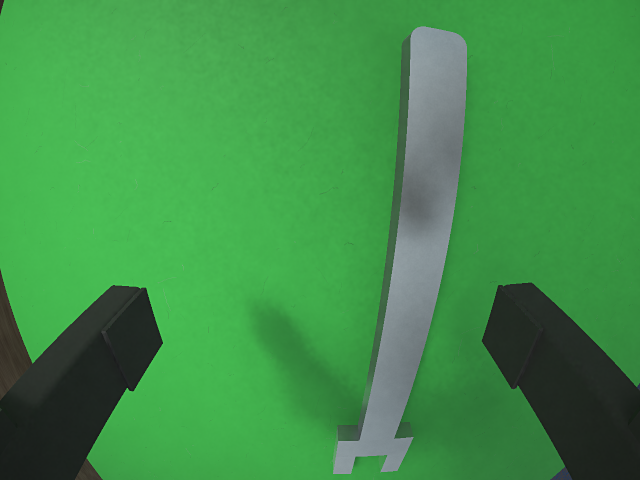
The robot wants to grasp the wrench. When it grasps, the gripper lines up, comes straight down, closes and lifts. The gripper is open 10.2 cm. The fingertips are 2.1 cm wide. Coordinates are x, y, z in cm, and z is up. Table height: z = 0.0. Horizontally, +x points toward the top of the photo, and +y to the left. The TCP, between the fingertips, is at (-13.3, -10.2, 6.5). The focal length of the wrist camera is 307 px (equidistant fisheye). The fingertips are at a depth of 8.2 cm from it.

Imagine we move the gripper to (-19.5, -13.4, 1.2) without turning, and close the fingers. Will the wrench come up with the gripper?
Yes.
